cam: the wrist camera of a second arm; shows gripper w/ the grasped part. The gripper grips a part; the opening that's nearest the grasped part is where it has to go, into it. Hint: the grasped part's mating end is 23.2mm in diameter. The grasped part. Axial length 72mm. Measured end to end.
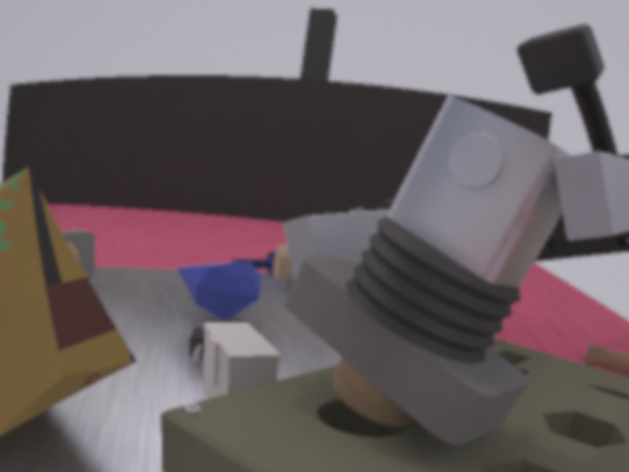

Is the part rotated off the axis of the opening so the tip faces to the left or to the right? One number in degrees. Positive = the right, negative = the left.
-19
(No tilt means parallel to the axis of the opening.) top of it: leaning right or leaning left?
right
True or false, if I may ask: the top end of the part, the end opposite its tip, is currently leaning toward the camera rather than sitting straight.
True
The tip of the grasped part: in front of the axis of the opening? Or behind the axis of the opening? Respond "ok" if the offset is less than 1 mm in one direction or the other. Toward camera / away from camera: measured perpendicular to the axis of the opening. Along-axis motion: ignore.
behind
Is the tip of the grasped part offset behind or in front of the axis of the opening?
behind
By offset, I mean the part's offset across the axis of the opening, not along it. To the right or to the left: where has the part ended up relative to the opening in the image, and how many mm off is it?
To the right, 1.7 mm
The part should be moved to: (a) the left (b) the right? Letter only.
a
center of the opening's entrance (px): (363, 416)
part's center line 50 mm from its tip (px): (472, 217)
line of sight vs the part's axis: 64°
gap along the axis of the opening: 4.3 mm
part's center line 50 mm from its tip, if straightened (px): (401, 193)
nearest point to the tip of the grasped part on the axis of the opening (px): (366, 400)
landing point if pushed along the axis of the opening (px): (371, 413)
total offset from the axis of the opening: 3.2 mm
